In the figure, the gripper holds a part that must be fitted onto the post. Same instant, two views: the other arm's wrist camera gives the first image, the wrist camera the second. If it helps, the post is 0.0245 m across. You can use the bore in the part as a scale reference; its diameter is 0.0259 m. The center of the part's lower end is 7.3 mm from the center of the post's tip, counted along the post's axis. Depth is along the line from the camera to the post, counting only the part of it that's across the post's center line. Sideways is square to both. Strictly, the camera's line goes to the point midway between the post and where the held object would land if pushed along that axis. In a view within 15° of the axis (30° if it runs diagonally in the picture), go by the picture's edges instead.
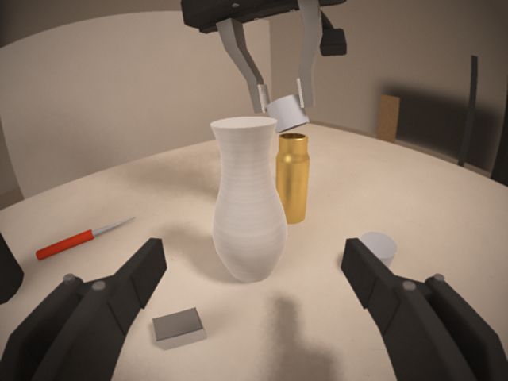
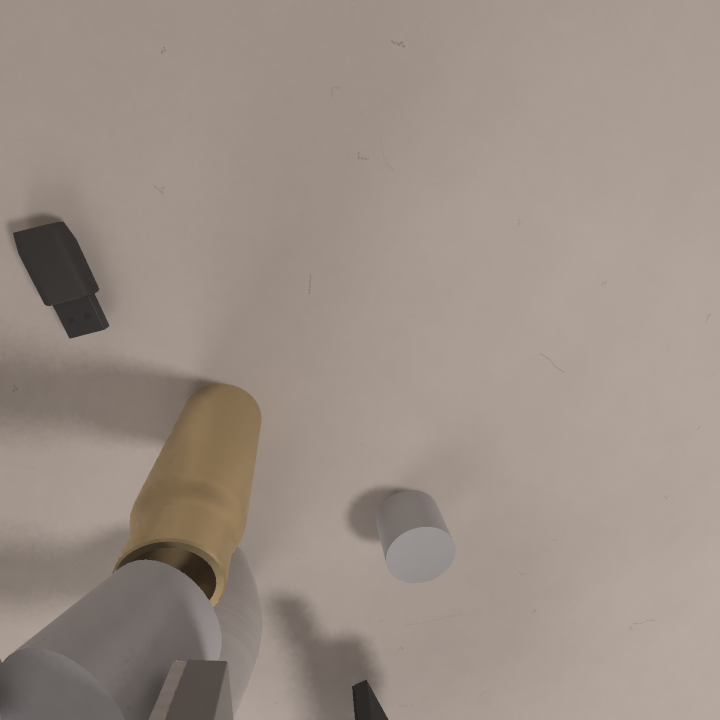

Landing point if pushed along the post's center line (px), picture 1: [292, 136]
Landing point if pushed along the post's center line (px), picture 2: [171, 592]
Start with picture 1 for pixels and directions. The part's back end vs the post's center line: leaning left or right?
Left
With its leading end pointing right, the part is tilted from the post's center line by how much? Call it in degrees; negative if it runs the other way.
+21.4
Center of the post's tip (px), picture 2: [169, 583]
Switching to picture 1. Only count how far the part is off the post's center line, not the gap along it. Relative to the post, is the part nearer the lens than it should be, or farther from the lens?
Nearer
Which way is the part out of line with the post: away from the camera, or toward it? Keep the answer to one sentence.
It is out of line toward the camera.
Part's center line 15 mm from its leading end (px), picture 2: [104, 682]
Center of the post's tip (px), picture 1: [293, 135]
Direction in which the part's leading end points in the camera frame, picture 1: [0.35, 0.92, 0.15]
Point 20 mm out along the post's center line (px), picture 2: [141, 672]
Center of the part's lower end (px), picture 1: [292, 127]
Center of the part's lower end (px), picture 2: [162, 621]
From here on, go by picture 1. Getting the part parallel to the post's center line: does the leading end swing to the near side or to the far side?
Far side
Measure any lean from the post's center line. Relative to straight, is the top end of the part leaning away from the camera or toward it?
It leans 14.6 degrees away from the camera.
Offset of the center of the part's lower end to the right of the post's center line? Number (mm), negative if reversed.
-0.5
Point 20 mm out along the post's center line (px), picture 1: [293, 112]
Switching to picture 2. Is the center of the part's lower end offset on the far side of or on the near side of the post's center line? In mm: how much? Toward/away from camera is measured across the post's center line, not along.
Far side, 2.5 mm
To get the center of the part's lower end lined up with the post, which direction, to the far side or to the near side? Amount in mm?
Near side, 2.5 mm
